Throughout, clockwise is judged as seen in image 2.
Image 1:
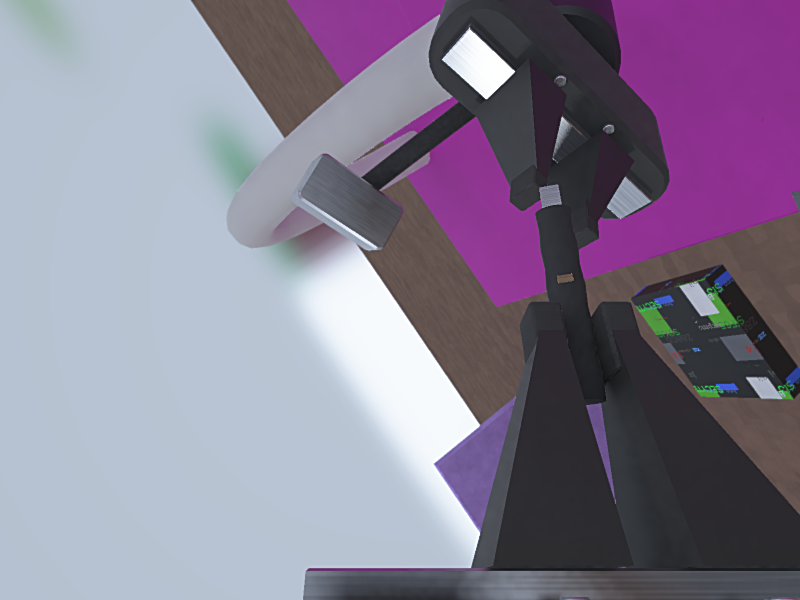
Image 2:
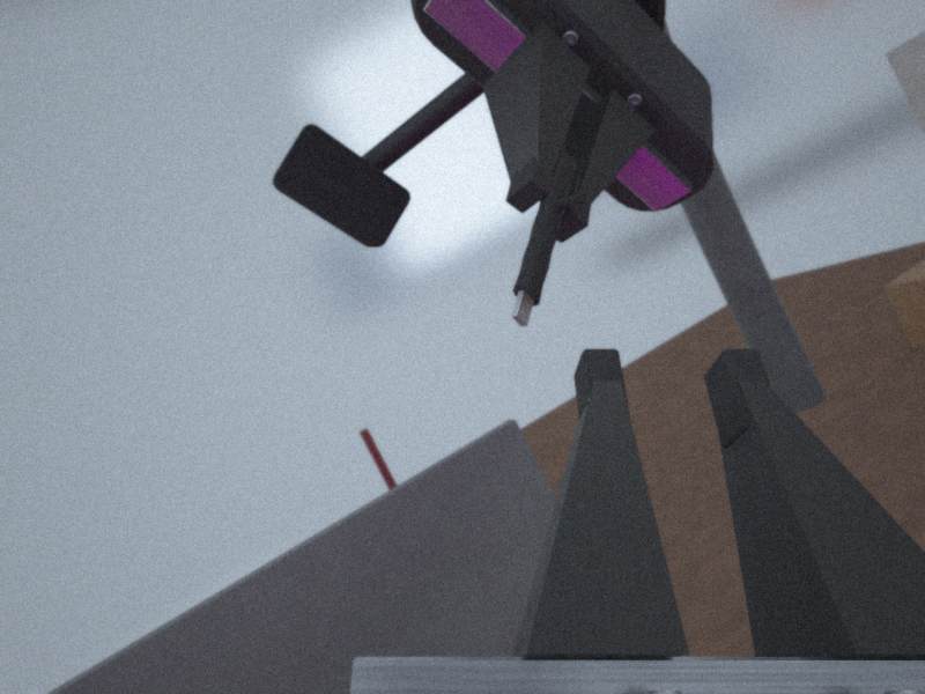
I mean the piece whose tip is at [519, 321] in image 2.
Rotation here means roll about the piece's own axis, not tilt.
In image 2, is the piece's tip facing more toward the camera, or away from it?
Toward
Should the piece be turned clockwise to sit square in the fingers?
No
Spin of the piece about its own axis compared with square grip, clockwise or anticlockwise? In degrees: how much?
Clockwise, 17°
